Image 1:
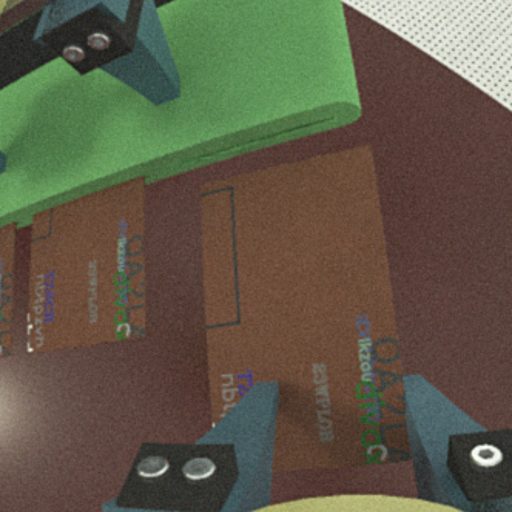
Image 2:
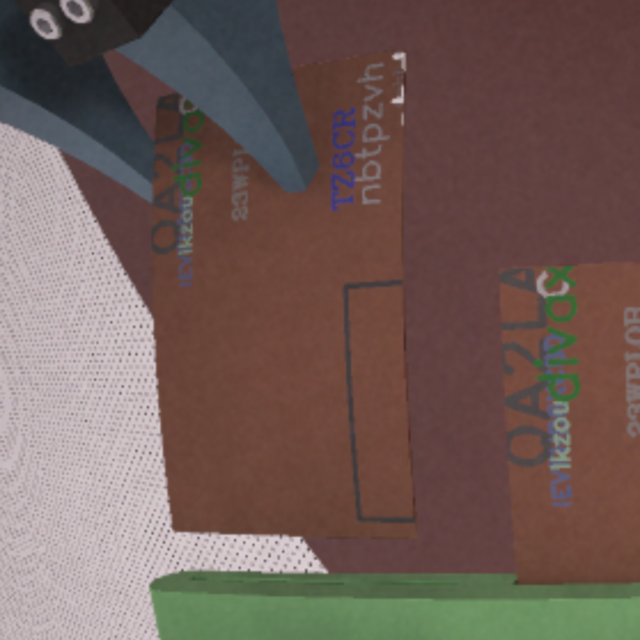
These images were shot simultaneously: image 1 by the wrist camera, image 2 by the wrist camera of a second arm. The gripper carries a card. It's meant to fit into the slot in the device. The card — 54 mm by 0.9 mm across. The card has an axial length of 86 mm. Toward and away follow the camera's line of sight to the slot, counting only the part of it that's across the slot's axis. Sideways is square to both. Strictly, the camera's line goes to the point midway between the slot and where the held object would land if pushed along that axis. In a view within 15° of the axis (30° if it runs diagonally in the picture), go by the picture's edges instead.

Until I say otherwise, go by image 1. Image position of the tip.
(281, 165)

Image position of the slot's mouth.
(247, 144)

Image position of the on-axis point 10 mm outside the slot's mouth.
(249, 174)

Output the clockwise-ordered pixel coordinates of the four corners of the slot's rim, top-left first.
(171, 166), (330, 119), (331, 121), (174, 168)

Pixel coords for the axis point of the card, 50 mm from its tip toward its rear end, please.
(296, 334)

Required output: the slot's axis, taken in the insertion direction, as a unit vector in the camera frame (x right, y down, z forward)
[-0.12, -0.95, 0.29]

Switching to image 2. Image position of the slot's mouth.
(314, 581)

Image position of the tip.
(285, 535)

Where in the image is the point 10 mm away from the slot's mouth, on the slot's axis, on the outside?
(307, 526)

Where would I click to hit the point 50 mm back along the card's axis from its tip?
(266, 263)

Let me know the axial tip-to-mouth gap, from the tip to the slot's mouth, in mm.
7 mm

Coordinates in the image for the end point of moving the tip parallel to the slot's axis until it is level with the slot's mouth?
(290, 570)

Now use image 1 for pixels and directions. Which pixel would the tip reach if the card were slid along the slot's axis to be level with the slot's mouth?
(279, 145)

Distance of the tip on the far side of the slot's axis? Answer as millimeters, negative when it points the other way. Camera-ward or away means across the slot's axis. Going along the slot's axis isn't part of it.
2

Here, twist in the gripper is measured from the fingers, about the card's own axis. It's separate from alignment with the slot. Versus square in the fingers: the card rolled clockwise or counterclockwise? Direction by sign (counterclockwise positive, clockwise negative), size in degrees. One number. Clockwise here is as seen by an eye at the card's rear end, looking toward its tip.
16

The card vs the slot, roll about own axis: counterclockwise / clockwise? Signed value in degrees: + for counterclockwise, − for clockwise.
-2

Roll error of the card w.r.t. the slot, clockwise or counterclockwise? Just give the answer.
Clockwise

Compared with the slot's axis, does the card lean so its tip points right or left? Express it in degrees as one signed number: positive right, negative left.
1

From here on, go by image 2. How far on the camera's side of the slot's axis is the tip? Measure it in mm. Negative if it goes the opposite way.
-9

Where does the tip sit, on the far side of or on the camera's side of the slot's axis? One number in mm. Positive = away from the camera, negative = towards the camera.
9
